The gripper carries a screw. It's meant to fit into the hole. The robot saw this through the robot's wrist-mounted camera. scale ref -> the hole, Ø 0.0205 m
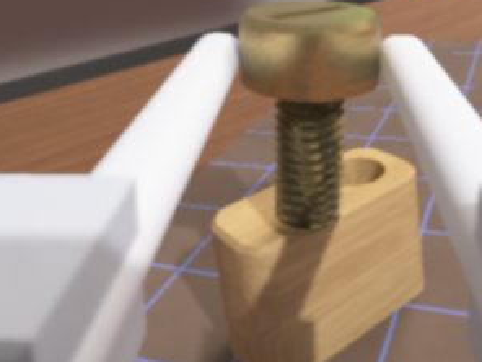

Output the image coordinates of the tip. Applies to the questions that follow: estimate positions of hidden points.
x=308, y=217

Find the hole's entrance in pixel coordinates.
x=355, y=170

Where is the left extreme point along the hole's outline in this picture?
x=326, y=174

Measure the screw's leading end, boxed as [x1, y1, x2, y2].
[277, 201, 339, 235]

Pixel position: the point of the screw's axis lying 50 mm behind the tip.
x=310, y=51

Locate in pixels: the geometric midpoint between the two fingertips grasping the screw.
x=310, y=52

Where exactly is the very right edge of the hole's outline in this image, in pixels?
x=385, y=167

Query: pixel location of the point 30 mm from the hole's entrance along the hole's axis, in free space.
x=347, y=88

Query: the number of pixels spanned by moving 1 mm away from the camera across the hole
1.4

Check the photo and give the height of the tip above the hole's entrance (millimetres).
2.5 mm

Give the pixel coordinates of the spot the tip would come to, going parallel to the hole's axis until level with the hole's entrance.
x=309, y=225

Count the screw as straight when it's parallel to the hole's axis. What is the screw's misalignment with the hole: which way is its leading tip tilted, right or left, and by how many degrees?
Left, 7 degrees

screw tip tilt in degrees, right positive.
-7

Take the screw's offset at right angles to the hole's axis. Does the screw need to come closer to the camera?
No.

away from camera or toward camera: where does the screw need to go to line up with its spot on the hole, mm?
away from camera, 30.6 mm
